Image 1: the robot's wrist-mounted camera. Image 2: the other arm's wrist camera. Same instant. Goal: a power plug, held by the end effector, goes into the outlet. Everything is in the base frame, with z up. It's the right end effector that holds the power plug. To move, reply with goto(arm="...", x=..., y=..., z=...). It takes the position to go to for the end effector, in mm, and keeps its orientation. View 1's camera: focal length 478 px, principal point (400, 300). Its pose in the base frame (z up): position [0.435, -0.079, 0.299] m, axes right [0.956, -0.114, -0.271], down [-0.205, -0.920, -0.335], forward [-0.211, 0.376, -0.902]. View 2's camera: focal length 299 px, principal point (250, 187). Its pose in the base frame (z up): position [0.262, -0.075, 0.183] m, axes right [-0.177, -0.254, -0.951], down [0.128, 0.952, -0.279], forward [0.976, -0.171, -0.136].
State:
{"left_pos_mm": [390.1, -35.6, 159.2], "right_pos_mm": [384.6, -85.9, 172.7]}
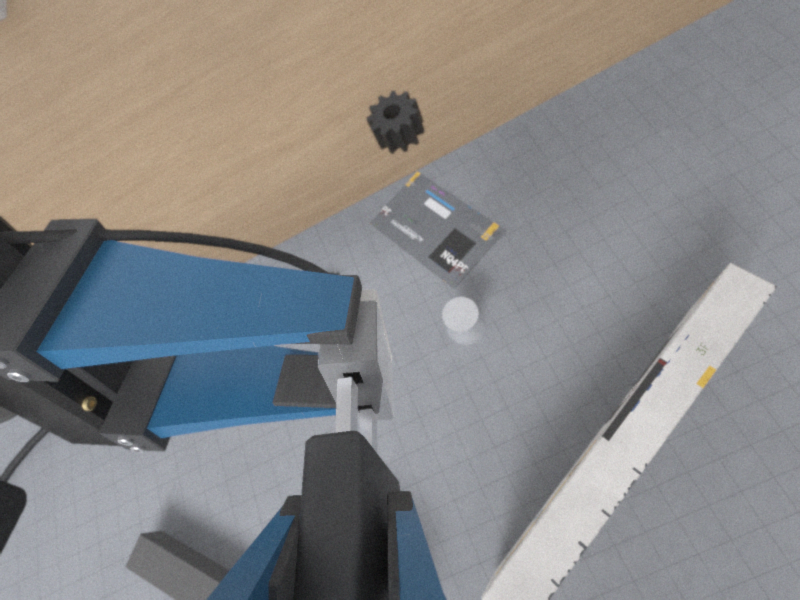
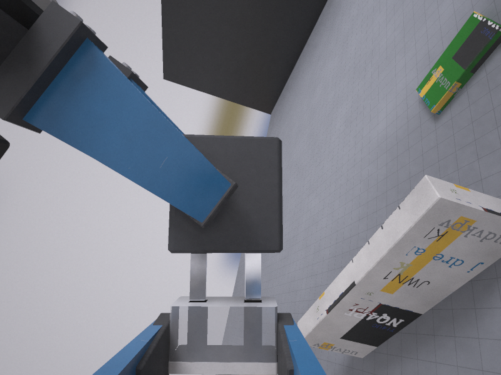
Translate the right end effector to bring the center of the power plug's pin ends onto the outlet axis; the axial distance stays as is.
goto(arm="right", x=384.9, y=-85.9, z=172.6)
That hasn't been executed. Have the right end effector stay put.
goto(arm="right", x=384.6, y=-85.9, z=172.7)
